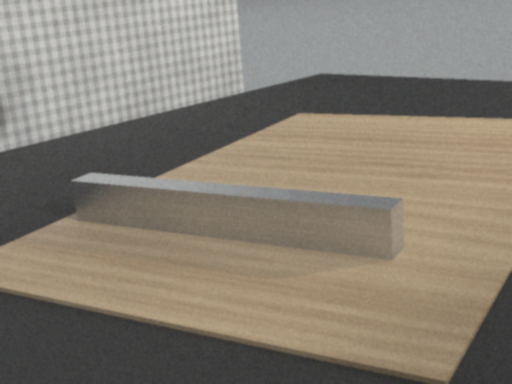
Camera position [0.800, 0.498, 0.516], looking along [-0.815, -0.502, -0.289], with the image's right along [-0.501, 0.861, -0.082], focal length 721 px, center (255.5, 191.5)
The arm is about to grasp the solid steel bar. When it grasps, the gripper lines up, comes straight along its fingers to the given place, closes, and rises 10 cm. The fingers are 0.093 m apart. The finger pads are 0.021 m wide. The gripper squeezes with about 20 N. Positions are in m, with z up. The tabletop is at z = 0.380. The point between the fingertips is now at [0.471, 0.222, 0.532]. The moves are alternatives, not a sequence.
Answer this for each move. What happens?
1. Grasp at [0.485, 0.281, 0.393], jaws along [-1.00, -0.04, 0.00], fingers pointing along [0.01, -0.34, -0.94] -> It's held firmly, and lifts cleanly.
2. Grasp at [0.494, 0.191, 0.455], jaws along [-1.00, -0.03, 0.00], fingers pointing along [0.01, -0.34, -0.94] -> The fingers miss it, and close on air.
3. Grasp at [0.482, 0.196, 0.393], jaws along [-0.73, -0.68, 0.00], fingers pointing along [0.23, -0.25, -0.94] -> It swings in the fingers, since they grip too far from its center of mass.
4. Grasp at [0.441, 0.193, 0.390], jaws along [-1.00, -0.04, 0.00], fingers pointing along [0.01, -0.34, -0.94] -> A finger hits the solid steel bar on the way in.
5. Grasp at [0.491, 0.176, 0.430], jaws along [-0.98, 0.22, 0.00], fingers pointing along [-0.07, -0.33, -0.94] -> The fingers miss it, and close on air.
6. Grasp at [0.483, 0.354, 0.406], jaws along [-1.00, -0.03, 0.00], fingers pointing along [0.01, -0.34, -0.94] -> It swings in the fingers, since they grip too far from its center of mass.
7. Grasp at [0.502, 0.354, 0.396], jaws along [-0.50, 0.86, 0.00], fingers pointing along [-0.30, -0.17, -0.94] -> It swings in the fingers, since they grip too far from its center of mass.
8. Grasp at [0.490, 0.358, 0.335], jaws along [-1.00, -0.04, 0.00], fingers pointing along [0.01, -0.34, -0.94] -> A finger hits the table on the way in.
